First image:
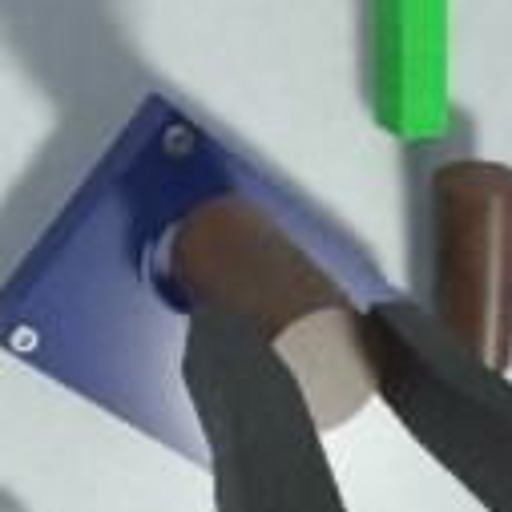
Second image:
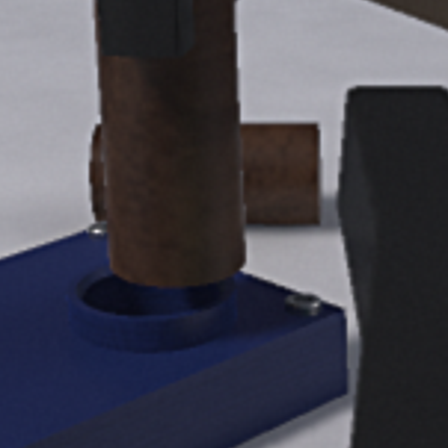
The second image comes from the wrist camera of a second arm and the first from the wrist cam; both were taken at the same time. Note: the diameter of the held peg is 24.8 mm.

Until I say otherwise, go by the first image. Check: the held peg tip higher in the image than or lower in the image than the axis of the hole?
higher
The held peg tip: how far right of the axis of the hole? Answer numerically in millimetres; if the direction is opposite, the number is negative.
1
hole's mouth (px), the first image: (207, 262)
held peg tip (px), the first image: (222, 249)
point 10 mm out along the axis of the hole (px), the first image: (221, 281)
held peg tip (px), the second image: (177, 260)
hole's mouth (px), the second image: (150, 286)
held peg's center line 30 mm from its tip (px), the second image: (169, 102)
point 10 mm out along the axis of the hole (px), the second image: (147, 235)
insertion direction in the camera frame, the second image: [0.07, 0.98, 0.21]
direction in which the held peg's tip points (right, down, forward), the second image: [0.07, 0.98, 0.21]
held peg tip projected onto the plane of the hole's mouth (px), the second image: (179, 290)
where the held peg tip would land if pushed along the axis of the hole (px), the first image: (214, 239)
